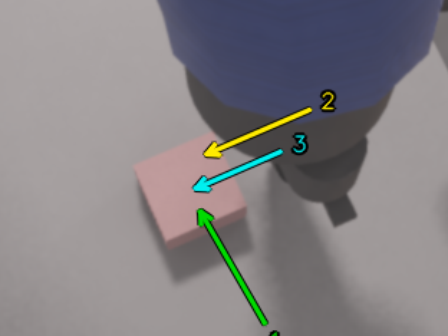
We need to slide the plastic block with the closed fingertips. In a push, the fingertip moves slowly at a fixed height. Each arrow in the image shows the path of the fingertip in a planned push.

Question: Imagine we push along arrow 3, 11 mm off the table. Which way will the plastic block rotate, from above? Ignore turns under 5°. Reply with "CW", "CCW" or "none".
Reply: none
